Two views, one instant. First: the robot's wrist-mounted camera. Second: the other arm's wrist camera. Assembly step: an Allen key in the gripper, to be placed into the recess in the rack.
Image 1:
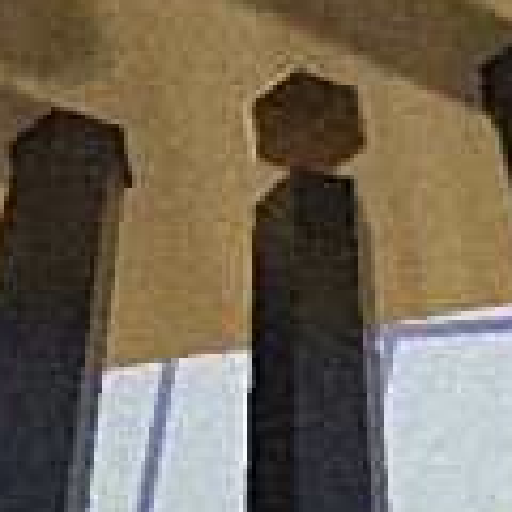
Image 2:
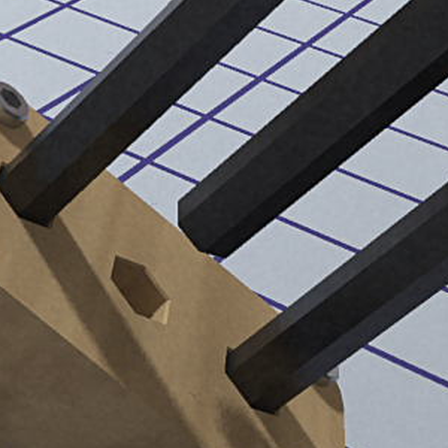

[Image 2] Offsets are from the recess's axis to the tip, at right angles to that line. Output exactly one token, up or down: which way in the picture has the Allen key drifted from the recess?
up
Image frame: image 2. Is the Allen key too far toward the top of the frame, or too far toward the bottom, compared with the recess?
Too far toward the top
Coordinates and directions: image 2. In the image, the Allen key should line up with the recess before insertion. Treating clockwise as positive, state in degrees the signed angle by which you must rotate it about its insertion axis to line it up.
+7°
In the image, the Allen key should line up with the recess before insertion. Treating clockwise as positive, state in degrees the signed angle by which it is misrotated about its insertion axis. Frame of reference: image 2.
-7°
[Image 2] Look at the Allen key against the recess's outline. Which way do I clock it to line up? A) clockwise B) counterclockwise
A
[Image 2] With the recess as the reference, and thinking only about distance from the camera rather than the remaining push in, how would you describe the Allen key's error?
Further from the camera than the target
